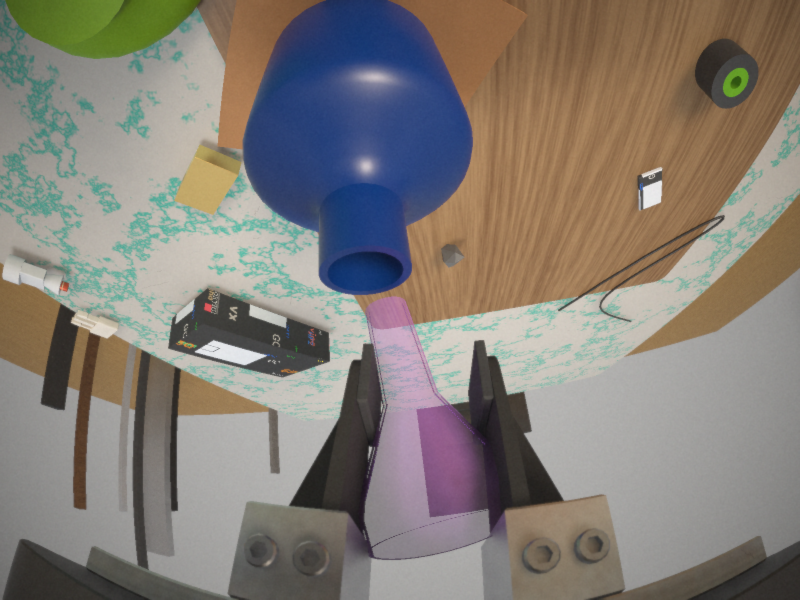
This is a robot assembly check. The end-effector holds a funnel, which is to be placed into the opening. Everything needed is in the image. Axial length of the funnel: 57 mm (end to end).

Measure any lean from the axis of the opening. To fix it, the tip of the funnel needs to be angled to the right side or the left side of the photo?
It needs to be angled to the right side.
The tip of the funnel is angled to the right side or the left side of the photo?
It is angled to the left side.
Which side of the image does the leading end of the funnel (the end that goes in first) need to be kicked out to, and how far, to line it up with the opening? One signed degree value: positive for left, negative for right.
-8.2°
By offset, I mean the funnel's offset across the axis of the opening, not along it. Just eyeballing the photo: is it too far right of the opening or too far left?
It's too far right.
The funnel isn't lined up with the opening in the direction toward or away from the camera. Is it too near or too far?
Too far
